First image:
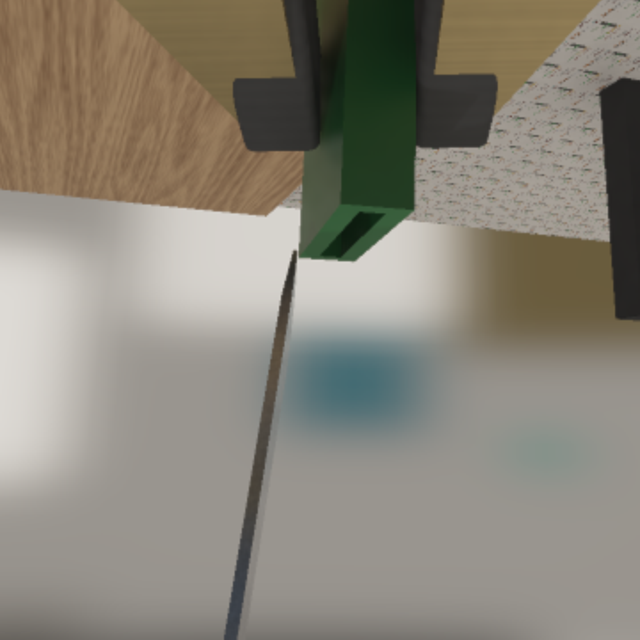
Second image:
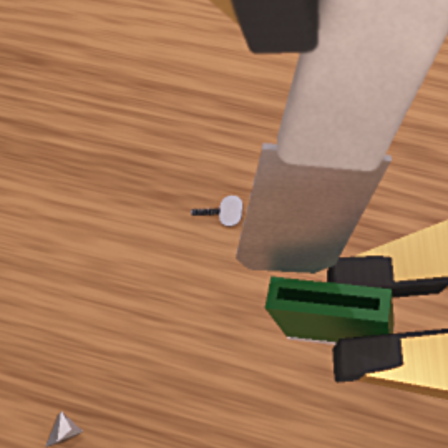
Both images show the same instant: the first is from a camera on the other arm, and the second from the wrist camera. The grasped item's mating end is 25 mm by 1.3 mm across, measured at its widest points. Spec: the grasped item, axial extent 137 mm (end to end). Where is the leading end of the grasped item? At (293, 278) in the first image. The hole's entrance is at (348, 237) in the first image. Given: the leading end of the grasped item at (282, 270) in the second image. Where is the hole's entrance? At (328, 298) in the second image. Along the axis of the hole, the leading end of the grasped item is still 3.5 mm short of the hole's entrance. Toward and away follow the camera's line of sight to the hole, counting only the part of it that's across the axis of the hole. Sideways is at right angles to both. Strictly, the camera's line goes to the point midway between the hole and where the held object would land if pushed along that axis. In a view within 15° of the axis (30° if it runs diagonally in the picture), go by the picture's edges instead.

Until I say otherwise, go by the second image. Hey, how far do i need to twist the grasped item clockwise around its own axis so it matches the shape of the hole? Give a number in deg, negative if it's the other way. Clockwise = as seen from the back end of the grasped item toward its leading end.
8
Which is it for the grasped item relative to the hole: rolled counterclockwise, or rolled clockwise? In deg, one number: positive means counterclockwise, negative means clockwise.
8
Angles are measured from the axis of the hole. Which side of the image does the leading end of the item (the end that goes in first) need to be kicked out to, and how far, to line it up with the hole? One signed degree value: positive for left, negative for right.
-17°
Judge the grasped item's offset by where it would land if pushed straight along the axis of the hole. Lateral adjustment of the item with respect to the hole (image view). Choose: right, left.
Right
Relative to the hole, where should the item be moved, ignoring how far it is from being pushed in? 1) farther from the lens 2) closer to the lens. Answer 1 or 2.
2
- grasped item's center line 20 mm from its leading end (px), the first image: (270, 424)
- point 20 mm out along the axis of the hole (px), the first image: (342, 403)
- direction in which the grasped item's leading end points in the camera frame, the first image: [0.09, -0.82, 0.56]
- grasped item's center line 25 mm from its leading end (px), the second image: (296, 233)
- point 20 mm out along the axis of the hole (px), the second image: (320, 279)
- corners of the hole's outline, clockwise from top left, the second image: (278, 287), (380, 298), (379, 310), (276, 299)
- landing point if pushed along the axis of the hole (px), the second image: (283, 273)
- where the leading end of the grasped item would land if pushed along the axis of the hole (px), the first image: (295, 253)
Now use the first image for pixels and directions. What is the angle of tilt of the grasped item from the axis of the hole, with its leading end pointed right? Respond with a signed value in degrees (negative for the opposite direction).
5
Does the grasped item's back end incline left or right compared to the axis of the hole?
left
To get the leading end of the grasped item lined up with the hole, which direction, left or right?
right
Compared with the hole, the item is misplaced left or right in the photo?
Left
